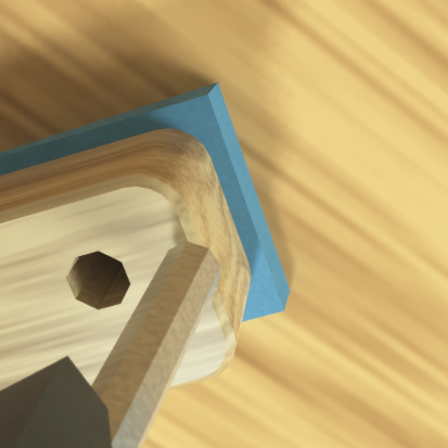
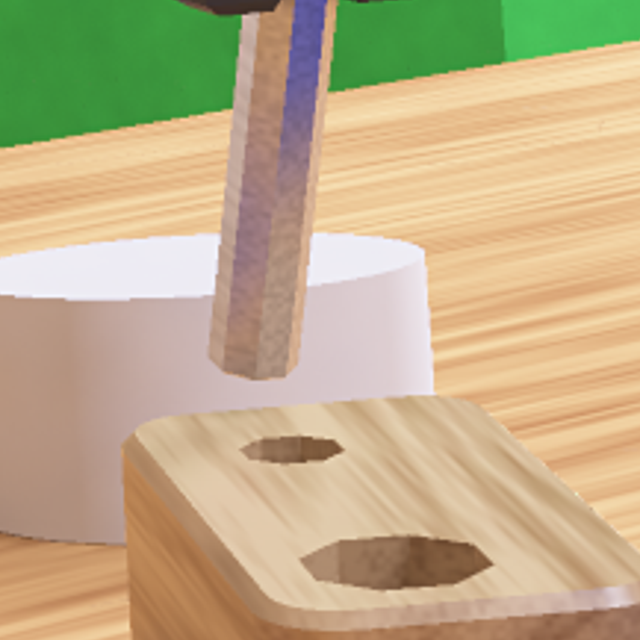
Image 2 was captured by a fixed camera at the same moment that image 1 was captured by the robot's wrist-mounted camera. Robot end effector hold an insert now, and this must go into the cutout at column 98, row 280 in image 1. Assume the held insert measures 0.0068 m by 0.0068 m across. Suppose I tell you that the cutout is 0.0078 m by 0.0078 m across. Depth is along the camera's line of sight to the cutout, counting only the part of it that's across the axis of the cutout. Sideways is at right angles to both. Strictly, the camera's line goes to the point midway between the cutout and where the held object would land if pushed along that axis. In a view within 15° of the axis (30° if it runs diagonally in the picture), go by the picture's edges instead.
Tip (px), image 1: [193, 265]
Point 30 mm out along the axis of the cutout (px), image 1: [24, 405]
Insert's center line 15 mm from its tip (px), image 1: [156, 337]
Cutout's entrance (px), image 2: [292, 449]
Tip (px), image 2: [252, 364]
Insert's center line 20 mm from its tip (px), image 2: [276, 135]
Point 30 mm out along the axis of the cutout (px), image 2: [274, 78]
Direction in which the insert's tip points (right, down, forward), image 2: [-0.05, 0.96, 0.29]
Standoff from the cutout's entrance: 3.5 mm
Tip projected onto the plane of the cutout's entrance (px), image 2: [254, 406]
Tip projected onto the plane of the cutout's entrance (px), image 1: [197, 254]
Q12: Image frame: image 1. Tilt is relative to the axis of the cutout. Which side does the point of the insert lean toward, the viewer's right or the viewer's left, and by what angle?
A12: The viewer's right, 3°
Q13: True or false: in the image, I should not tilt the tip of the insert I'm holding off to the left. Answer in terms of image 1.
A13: False
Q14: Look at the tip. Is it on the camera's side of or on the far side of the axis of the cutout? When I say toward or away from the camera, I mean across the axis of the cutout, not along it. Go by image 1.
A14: Camera's side
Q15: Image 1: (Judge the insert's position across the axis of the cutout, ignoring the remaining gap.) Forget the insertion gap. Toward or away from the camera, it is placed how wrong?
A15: Too much toward the camera
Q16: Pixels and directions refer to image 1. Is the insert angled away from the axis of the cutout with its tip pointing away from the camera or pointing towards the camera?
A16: Towards
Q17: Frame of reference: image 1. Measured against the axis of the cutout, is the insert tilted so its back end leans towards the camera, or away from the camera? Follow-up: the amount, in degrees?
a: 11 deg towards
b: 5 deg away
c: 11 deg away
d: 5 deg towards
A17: c
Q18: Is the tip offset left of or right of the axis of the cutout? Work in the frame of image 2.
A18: Left
